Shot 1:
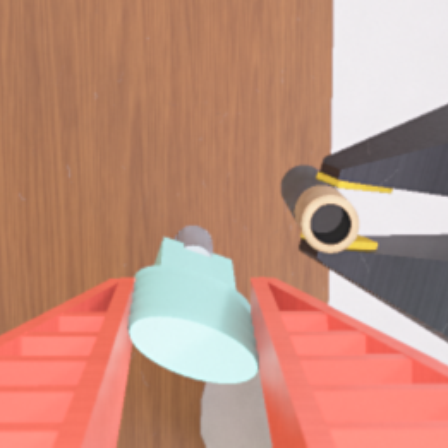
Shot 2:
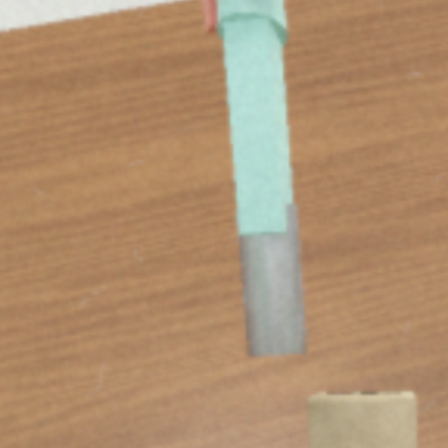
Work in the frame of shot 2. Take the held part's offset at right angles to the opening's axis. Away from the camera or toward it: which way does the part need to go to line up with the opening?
toward
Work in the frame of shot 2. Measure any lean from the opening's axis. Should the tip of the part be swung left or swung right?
It should be swung left.
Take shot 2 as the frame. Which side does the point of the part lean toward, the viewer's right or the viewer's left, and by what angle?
The viewer's right, 2°
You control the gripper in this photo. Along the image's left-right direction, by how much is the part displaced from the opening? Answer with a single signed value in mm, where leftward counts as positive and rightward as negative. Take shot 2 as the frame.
+8.1 mm
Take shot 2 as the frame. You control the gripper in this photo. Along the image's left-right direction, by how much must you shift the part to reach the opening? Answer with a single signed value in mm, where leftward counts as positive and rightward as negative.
-8.1 mm
